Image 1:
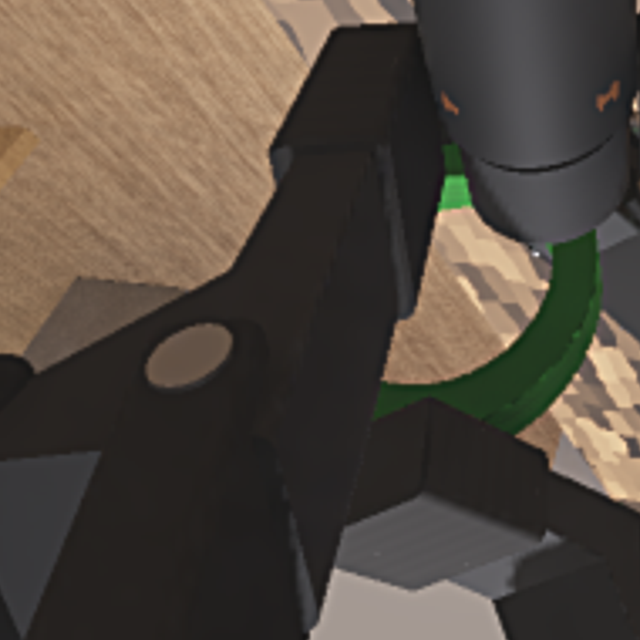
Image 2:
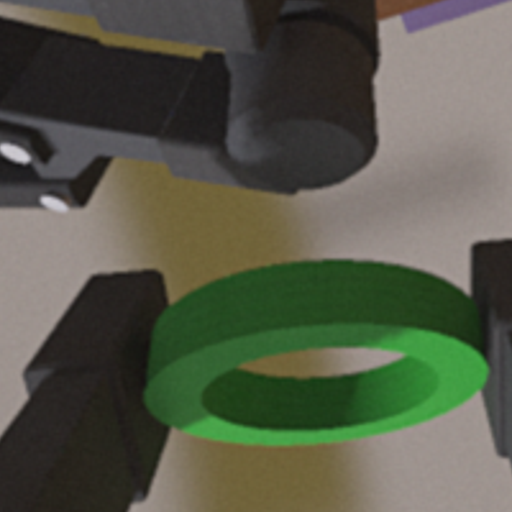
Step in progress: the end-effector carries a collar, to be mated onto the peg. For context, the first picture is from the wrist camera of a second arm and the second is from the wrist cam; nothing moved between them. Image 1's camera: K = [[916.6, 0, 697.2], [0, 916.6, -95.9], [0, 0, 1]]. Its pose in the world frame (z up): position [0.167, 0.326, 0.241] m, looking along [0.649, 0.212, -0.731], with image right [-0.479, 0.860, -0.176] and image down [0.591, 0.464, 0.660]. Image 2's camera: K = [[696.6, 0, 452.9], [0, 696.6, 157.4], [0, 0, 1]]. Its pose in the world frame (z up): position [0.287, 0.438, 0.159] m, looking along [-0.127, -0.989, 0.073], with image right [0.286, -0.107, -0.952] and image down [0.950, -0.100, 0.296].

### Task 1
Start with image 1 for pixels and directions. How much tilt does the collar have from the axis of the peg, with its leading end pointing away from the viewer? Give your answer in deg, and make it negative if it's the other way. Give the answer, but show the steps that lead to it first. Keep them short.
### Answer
Leading end at (440, 270)
10 mm back along its center line: (453, 308)
If it were straight, that would be at (451, 309)
The difference has a component of 0.0 px toward the viewer
At about 6.53 px/mm, that's 0.0 / 6.53 = 0.0 mm
Its rear end leans asin(0.0 / 10) = 0° that way
=> 0
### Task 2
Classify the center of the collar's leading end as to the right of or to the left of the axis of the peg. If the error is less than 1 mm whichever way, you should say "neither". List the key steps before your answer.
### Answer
Leading end at (440, 270), peg at (551, 182)
Gap along the axis ≈ 18.0 mm
Pushed straight on, it lands at (418, 189)
Its miss has a component of 132.3 px to the left
Scale that way ≈ 8.52 px/mm
Offset = 132.3 / 8.52 = 15.5 mm
=> left
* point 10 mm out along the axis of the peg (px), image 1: (557, 229)
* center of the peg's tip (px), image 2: (304, 157)
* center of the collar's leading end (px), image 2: (323, 335)
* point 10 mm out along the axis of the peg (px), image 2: (304, 223)
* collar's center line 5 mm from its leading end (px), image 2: (323, 372)
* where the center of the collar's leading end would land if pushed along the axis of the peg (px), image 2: (321, 220)
